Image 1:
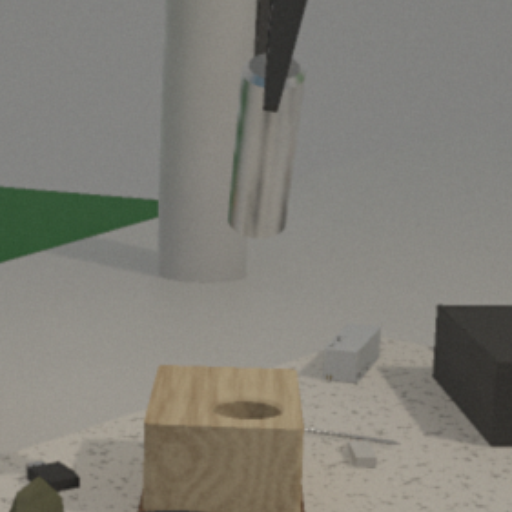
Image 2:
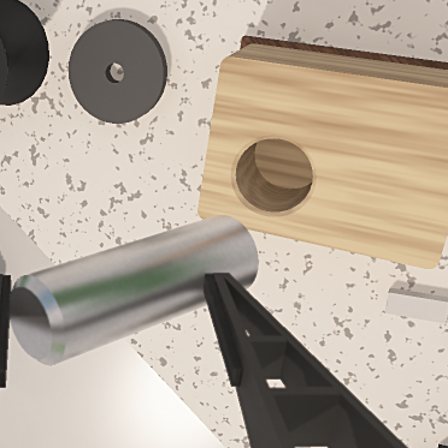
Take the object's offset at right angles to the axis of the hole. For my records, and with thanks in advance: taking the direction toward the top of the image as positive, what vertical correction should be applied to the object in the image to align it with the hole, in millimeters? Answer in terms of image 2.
+2 mm

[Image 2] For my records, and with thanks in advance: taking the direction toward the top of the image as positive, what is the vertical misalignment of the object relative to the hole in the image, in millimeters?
-2 mm

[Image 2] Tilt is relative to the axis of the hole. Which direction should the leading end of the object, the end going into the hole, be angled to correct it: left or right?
left

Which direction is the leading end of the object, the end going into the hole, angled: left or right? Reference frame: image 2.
right

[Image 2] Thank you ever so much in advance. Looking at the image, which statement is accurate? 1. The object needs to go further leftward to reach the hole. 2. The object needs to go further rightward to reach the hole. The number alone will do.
1
